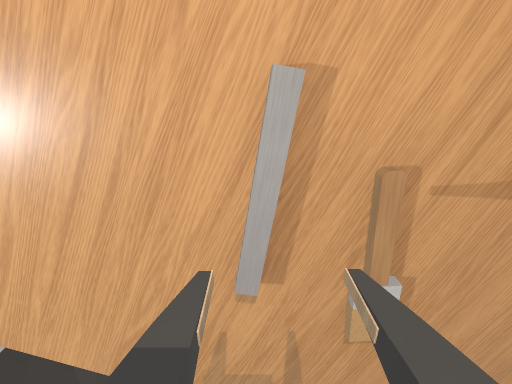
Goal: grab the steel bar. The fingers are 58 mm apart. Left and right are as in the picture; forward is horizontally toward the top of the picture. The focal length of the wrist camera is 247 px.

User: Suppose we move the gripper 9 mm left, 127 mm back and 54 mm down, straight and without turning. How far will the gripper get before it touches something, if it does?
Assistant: All the way

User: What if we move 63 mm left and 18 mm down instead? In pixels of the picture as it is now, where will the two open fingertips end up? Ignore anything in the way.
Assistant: [95, 252] and [208, 250]

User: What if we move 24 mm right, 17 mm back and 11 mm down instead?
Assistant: [265, 287] and [378, 285]

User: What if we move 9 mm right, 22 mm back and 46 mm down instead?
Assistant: [240, 254] and [329, 253]

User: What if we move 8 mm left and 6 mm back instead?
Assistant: [198, 286] and [325, 284]
